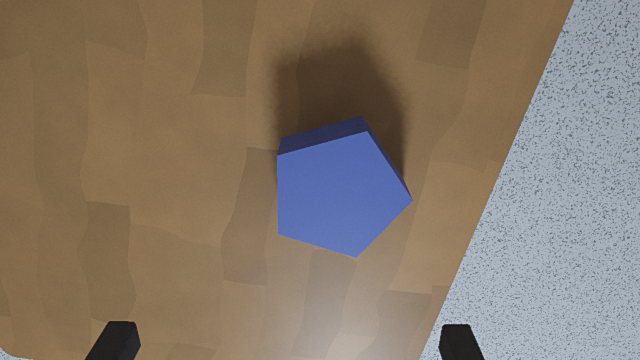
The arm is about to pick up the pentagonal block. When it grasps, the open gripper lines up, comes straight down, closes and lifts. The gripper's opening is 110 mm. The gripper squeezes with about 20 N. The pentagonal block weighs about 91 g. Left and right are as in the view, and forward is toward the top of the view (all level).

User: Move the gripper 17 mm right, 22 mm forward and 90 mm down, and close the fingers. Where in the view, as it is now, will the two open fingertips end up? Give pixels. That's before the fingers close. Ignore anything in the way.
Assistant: (229, 175) and (433, 177)

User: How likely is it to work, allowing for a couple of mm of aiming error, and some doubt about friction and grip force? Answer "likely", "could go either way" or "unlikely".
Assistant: likely

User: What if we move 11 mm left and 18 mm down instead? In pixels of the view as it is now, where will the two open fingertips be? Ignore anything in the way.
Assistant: (130, 299) and (401, 301)

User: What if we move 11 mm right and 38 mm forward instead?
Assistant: (150, 247) and (486, 250)
